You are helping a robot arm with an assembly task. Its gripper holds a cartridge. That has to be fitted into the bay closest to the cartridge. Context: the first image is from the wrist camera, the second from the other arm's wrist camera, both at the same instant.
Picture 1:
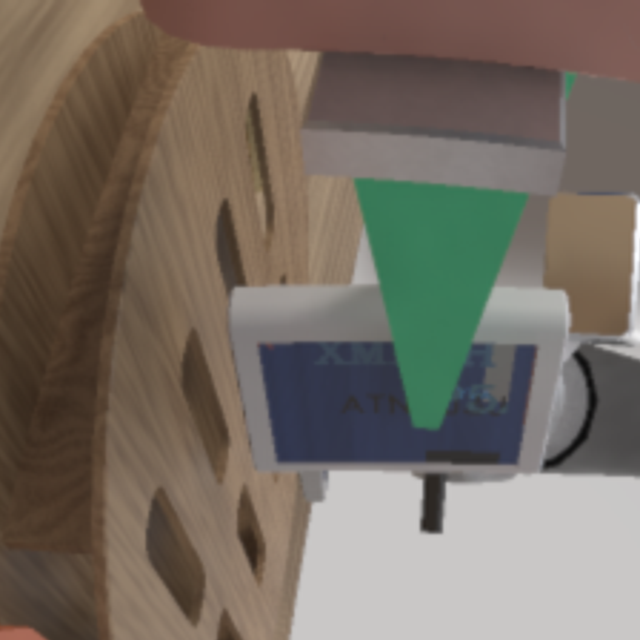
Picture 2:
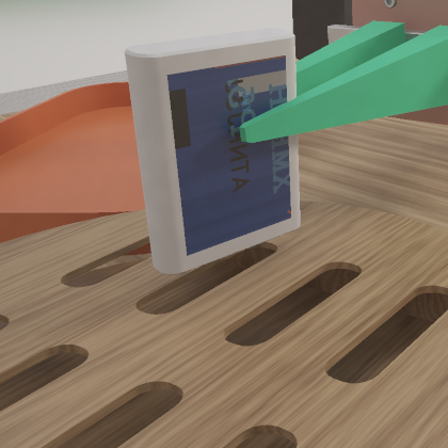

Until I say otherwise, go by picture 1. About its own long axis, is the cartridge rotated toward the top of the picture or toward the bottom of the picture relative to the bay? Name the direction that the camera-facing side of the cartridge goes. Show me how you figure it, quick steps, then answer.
Across its leading end, its midline runs from (241, 405) to (246, 366)
Matched to the bay, that would run from (242, 408) to (245, 363)
So it's rolled about 11° toward the top of the picture
=> Up
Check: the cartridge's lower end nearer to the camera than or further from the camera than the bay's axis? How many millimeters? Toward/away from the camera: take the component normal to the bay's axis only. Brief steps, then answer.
Picture 1: leading end at (243, 385), bay at (208, 413)
Picture 2: leading end at (231, 244), bay at (211, 274)
Let g be the gap along the axis, d the offset away from picture 1's camera, and s the offset downward in picture 1
s ≈ -5.7 mm
In picture 1 it looks 6.4 mm out along the axis: 0.97 g + 0.24 d = 6.4
In picture 2 it looks 7.4 mm out along the axis: 0.9 g - 0.41 d + 0.15 s = 7.4
Solving: g = 7.5 mm, d = -3.7 mm
=> 3.7 mm nearer
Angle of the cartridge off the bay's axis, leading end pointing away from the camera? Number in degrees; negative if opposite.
-2
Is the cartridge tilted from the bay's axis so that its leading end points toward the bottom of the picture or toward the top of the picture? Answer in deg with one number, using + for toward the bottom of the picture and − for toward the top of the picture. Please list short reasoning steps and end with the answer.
Leading end at (243, 385)
50 mm back along its center line: (509, 386)
If it were straight, that would be at (508, 408)
The difference has a component of 22.0 px toward the top of the picture
At about 5.28 px/mm, that's 22.0 / 5.28 = 4.2 mm
Its back end leans asin(4.2 / 50) = 5° that way, so its leading end points toward the bottom of the picture
=> 5
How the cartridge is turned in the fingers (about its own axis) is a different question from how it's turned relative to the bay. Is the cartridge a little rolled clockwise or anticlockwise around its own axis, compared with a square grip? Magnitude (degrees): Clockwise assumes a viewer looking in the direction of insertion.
11 deg clockwise
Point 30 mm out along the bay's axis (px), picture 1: (360, 423)
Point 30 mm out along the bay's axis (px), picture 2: (195, 175)
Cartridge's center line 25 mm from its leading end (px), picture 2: (225, 163)
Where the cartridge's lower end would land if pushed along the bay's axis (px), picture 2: (235, 267)
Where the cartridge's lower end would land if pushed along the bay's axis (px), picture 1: (205, 383)
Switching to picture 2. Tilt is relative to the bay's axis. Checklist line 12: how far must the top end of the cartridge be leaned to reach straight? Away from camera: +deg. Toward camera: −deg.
4°
